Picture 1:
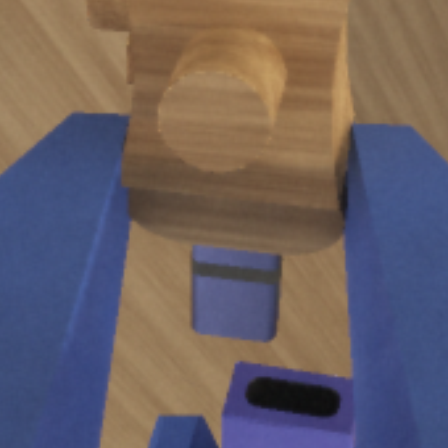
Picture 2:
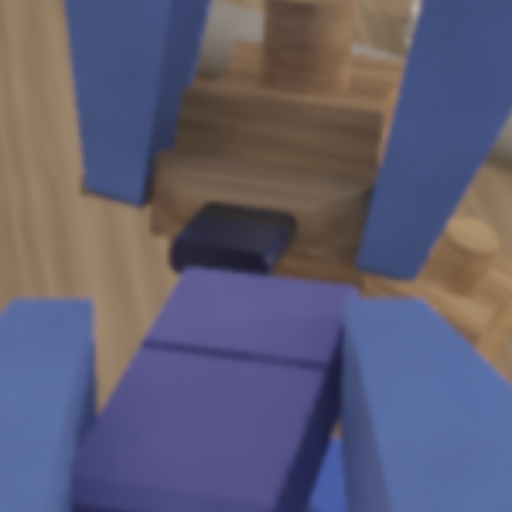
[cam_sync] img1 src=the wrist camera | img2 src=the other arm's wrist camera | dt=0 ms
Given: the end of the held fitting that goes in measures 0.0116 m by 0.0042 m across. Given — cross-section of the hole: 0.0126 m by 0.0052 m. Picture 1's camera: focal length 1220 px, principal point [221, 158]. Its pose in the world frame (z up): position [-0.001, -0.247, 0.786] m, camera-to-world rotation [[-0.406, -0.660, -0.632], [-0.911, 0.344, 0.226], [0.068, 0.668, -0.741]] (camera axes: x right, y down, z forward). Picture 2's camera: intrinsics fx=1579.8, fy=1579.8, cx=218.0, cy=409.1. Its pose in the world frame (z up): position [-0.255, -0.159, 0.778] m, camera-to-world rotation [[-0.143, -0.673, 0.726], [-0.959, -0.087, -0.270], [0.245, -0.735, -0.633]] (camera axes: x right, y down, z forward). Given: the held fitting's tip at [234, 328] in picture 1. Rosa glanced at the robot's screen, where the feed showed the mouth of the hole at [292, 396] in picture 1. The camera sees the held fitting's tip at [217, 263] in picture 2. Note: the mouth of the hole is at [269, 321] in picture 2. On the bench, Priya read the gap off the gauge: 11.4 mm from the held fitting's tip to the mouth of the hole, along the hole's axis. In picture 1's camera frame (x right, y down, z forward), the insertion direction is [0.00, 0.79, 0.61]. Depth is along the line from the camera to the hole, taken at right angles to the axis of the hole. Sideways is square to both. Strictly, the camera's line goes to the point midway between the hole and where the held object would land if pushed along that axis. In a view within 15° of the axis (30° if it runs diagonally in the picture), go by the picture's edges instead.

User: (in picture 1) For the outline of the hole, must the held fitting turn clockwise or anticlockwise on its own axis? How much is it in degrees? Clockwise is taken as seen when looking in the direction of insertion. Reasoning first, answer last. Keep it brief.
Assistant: Across its tip, its midline runs from [193, 323] to [275, 333]
Matched to the hole, that would run from [193, 322] to [274, 334]
So it's rolled about 2° anticlockwise
Answer: Clockwise, 2°
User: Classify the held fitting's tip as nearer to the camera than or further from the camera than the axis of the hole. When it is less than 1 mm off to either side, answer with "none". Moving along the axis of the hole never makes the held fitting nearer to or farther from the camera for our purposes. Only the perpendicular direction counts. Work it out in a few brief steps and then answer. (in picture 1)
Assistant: Picture 1: tip at [234, 328], hole at [292, 396]
Picture 2: tip at [217, 263], hole at [269, 321]
Let g be the gap along the axis, d the offset away from picture 1's camera, and s the offset to the right in picture 1
s ≈ -8.2 mm
In picture 1 it looks 8.4 mm out along the axis: 0.66 g + 0.75 d + 0.03 s = 8.4
In picture 2 it looks 3.3 mm out along the axis: 0.52 g - 0.84 d + 0.17 s = 3.3
Solving: g = 11.4 mm, d = 1.5 mm
Answer: Further
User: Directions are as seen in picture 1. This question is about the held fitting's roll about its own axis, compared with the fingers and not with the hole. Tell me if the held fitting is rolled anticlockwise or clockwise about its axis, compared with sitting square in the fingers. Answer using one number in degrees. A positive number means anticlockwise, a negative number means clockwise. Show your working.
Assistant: Across its tip, its midline runs from [193, 323] to [275, 333]
Square in the fingers, that would run from [192, 327] to [275, 330]
So it's rolled about 8° clockwise
Answer: -8
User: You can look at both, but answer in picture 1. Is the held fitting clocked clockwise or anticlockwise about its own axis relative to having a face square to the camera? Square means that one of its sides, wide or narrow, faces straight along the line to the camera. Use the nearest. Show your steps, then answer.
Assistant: Across its tip, its midline runs from [193, 323] to [275, 333]
Square to the camera, that would run from [192, 327] to [275, 330]
So it's rolled about 8° clockwise
Answer: Clockwise
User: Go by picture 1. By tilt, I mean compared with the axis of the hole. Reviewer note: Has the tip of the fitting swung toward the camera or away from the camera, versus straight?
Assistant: The tip has swung 7° toward the camera.
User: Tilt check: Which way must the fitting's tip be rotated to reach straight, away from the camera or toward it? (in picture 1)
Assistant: The tip must be rotated 7° away from the camera.
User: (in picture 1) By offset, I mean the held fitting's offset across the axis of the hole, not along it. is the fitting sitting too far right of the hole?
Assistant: no
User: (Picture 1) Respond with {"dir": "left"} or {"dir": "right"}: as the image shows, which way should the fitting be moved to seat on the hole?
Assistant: {"dir": "right"}
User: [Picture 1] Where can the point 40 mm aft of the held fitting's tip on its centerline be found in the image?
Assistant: [245, 56]
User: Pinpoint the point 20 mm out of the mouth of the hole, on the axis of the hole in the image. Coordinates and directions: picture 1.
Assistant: [298, 291]
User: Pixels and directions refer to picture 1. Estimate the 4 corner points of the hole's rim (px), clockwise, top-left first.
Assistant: [251, 375], [341, 389], [335, 418], [244, 403]
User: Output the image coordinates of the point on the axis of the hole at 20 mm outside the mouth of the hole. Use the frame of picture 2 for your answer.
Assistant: [308, 237]
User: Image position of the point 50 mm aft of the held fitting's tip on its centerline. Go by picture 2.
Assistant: [306, 145]
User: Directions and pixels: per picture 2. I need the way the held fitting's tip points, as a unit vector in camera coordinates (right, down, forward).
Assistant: [-0.24, 0.40, -0.88]
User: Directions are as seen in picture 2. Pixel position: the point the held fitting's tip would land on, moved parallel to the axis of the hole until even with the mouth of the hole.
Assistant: [190, 312]
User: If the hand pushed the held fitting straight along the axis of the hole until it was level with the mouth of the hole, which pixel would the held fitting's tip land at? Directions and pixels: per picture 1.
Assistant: [233, 386]
